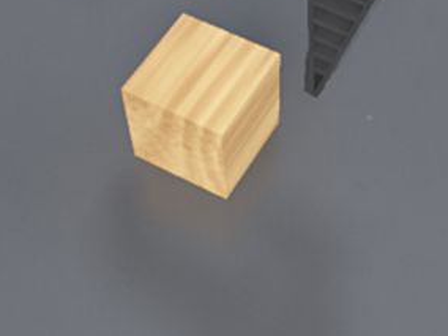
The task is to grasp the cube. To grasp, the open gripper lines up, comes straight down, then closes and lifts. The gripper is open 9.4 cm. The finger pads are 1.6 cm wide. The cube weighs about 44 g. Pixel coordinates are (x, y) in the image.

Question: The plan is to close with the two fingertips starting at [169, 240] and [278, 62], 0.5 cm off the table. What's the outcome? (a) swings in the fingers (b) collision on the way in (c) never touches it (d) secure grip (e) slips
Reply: d
